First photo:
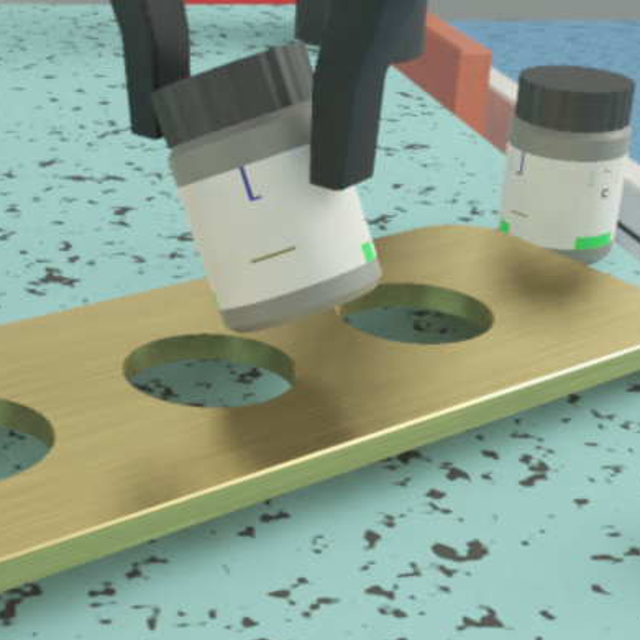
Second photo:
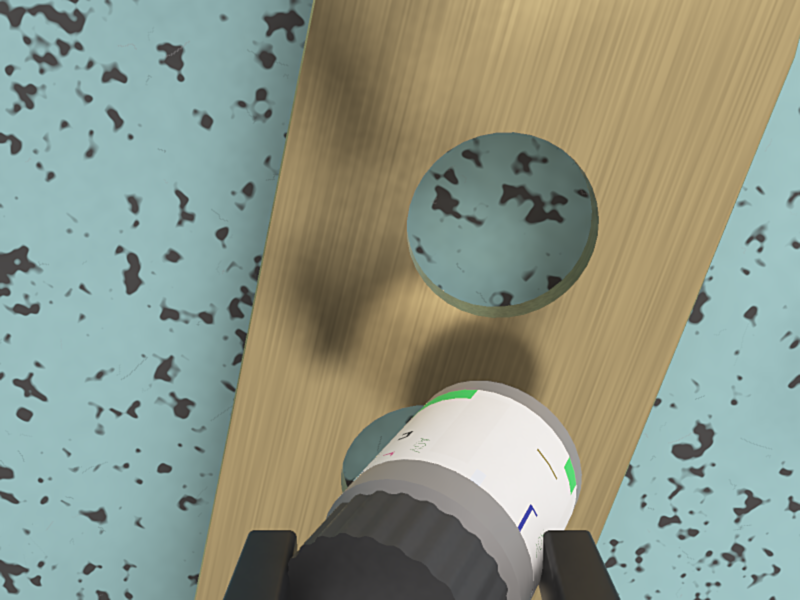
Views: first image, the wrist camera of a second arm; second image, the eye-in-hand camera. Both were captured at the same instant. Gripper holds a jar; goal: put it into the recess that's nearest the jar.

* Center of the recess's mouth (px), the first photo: [210, 368]
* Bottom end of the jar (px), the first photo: [305, 308]
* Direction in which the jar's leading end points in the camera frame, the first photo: [0.32, 0.92, 0.22]
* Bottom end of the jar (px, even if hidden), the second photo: [497, 456]
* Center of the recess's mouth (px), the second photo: [425, 480]
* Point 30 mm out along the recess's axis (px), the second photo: [430, 565]
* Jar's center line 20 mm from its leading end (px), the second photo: [461, 508]
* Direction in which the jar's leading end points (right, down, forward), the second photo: [0.44, -0.33, 0.83]
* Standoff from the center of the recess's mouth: 14.3 mm
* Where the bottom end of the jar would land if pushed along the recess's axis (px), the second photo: [490, 423]
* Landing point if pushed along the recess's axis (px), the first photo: [302, 366]
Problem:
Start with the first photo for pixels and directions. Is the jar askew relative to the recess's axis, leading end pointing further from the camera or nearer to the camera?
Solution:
Nearer
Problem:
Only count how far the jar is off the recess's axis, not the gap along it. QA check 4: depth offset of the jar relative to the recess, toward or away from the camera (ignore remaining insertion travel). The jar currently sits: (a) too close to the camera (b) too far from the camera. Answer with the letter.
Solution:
b
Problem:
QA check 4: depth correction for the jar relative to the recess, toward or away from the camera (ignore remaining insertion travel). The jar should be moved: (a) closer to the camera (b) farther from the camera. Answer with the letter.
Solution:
a
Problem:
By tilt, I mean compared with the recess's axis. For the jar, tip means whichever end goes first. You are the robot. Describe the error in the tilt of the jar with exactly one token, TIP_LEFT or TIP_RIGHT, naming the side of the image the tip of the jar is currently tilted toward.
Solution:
TIP_RIGHT
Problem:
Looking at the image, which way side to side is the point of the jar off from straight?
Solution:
Right
